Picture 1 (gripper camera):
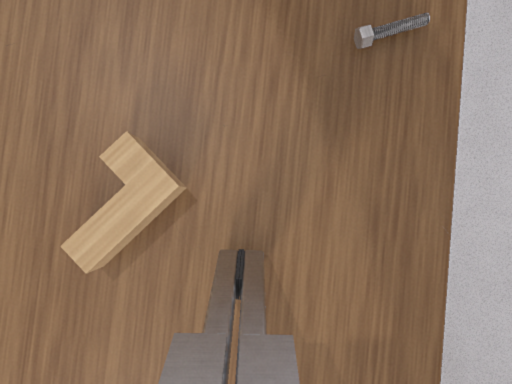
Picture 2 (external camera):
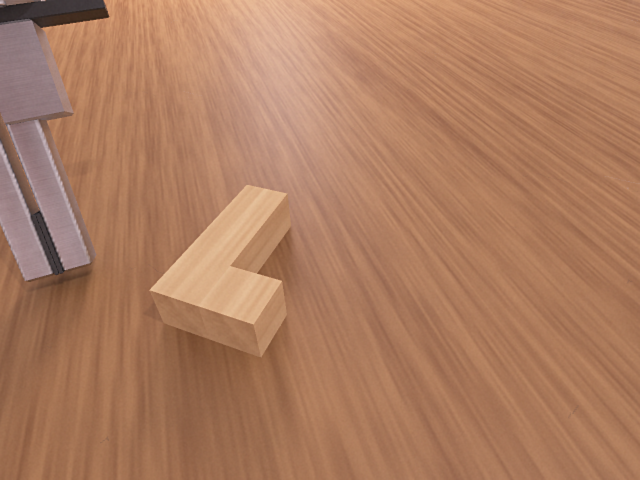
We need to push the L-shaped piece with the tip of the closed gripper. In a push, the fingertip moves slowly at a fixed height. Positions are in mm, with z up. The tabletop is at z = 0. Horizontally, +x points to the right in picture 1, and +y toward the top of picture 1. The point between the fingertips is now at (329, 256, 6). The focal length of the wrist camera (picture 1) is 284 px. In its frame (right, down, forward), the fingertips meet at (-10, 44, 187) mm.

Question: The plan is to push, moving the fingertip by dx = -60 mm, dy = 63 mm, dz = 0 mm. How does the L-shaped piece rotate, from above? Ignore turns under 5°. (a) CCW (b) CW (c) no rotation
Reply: a

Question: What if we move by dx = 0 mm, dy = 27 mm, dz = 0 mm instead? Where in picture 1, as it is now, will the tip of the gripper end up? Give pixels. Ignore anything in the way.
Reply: (241, 218)

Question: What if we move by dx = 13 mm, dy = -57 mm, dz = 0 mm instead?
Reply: (261, 347)

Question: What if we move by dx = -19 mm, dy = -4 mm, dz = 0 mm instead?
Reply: (212, 264)

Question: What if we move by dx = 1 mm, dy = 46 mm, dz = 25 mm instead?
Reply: (241, 187)
